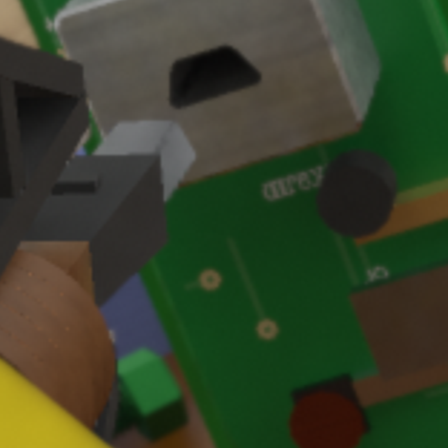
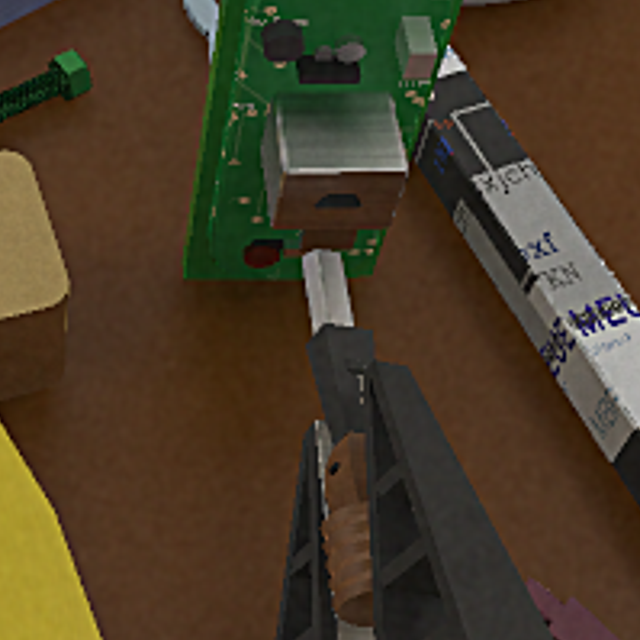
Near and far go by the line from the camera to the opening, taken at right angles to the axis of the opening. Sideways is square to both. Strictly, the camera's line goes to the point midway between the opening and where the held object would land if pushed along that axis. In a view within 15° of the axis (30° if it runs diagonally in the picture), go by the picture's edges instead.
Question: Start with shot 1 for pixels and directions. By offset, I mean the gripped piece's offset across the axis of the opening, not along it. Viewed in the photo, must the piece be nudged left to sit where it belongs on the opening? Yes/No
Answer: No
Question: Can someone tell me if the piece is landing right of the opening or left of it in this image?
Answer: It's landing left of it.
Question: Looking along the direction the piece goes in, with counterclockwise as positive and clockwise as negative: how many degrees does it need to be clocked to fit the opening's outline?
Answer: 17°
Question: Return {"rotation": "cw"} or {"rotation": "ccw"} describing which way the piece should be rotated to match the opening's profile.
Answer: {"rotation": "ccw"}
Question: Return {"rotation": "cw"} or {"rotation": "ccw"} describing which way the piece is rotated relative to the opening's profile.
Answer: {"rotation": "cw"}
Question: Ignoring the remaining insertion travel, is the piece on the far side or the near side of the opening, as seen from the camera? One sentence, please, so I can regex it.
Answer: It is on the far side.
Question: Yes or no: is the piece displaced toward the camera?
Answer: No
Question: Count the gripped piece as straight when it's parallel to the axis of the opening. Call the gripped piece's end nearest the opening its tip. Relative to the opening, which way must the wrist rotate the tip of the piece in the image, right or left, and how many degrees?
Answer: Left, 2 degrees
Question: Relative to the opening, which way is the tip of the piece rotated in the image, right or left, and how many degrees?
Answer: Right, 2 degrees
